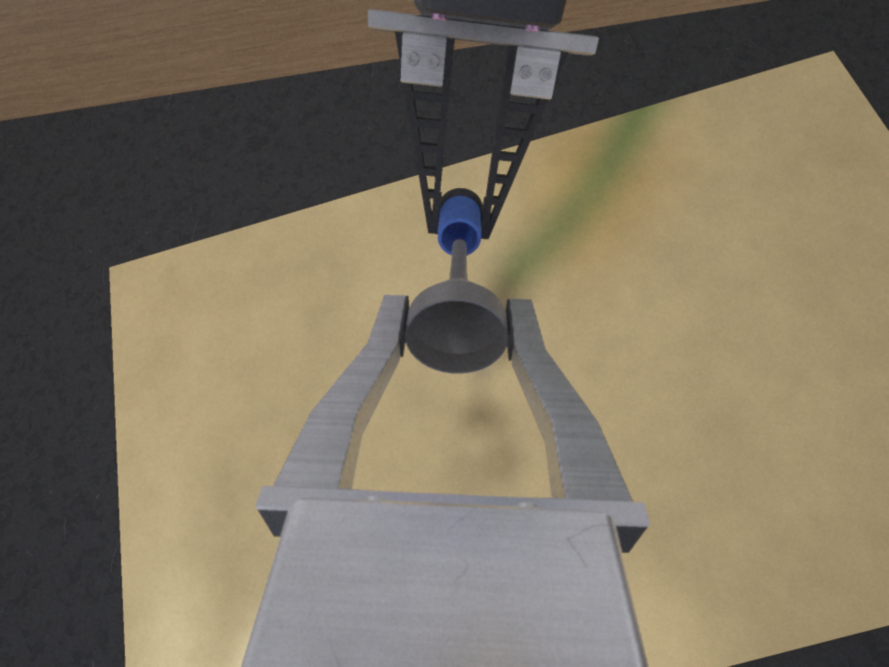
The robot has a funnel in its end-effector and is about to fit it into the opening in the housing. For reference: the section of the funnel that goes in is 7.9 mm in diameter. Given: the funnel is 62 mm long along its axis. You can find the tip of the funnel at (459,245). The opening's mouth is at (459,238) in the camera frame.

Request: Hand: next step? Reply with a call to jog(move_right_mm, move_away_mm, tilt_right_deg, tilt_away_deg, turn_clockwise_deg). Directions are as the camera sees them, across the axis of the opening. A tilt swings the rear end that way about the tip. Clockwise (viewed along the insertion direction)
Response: jog(-0.2, -1.5, 0, 0, 0)
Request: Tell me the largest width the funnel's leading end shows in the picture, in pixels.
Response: 14 px
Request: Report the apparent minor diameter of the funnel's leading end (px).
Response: 12 px
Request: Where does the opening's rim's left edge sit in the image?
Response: (441,237)
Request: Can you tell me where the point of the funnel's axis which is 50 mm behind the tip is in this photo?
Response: (457,317)
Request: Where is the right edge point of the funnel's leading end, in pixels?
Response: (466,245)
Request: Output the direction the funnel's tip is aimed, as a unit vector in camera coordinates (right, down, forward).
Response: [0.04, -0.68, 0.73]
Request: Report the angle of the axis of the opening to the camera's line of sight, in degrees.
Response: 31°
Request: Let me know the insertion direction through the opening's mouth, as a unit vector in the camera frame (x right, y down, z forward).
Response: [0.04, -0.68, 0.73]
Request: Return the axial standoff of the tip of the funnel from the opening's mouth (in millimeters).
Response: 3 mm
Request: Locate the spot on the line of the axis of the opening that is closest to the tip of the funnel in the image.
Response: (459,242)
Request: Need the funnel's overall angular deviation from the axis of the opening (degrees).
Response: 0°
